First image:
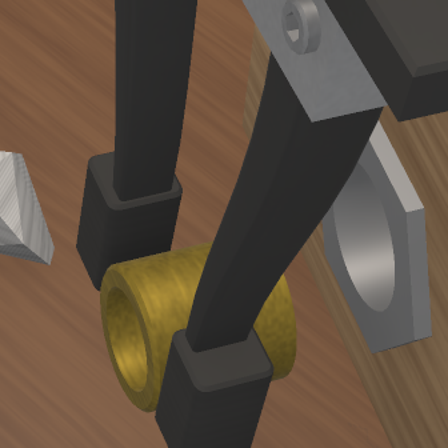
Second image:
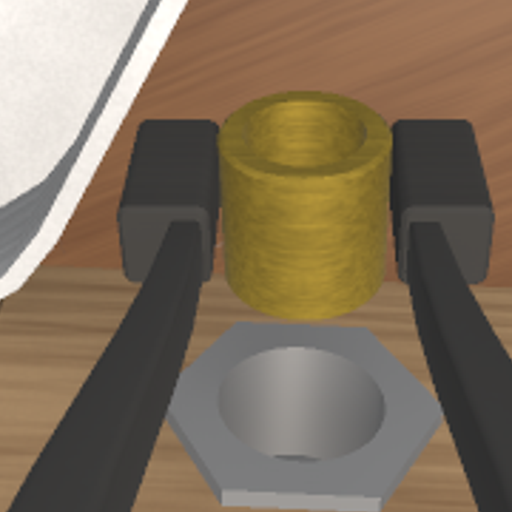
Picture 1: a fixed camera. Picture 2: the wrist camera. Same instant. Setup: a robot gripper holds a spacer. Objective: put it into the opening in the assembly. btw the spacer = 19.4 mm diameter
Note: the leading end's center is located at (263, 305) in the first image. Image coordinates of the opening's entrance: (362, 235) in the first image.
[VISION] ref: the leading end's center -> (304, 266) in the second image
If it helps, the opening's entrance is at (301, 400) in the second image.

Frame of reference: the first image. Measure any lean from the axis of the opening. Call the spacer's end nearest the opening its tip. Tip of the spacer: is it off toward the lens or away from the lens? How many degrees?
Away from the lens, 6°
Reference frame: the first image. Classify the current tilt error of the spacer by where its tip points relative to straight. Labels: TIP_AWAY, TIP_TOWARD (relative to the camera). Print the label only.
TIP_AWAY
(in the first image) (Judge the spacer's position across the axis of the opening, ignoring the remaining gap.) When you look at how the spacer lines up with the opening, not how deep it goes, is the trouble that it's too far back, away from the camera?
Yes
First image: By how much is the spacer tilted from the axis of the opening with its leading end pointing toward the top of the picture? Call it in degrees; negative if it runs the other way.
0
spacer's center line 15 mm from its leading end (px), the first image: (156, 332)
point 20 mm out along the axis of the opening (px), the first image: (212, 271)
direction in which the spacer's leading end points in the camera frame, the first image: [0.94, -0.23, 0.24]
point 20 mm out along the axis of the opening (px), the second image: (311, 260)
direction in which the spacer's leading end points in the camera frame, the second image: [0.02, 0.83, 0.56]
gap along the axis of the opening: 12 mm
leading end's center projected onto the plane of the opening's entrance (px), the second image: (299, 347)
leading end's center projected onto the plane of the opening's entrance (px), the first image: (353, 283)
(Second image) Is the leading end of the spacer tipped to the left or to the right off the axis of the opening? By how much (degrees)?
right, 3 deg
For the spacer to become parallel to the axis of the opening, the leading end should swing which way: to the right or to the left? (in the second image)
left
